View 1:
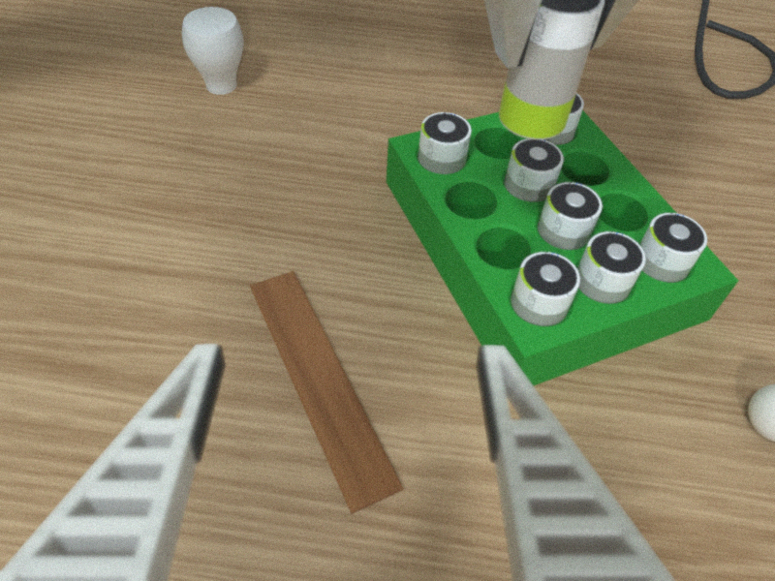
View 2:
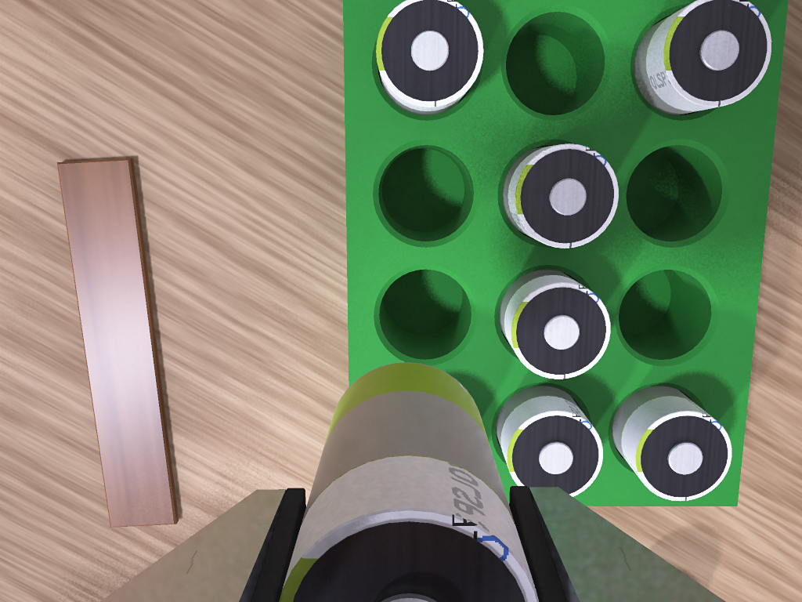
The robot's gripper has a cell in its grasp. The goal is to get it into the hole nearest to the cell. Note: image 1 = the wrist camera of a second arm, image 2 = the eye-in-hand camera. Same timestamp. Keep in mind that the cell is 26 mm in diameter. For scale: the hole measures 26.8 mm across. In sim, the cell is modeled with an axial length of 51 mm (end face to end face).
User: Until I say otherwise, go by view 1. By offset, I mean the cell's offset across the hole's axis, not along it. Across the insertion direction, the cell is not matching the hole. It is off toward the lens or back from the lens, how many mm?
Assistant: Toward the lens, 6.1 mm.
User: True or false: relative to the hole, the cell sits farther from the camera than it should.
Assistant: False
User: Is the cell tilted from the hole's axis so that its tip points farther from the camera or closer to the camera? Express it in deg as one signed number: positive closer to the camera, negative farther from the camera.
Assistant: +0.2
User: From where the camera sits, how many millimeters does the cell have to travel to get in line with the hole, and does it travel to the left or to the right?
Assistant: 2.4 mm, to the right
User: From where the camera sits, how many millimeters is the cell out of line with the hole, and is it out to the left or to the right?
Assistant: 2.4 mm, to the left
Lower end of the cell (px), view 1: (532, 118)
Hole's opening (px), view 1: (504, 245)
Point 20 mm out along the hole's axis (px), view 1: (511, 217)
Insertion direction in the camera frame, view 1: [-0.05, 0.61, 0.79]
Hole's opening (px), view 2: (425, 316)
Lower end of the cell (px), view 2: (406, 435)
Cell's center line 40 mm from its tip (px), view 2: (408, 573)
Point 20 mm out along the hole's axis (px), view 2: (427, 332)
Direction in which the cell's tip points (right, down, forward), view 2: [0.00, -0.18, 0.98]
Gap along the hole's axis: 80.3 mm
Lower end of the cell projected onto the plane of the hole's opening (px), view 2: (405, 326)
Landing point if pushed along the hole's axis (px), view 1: (496, 253)
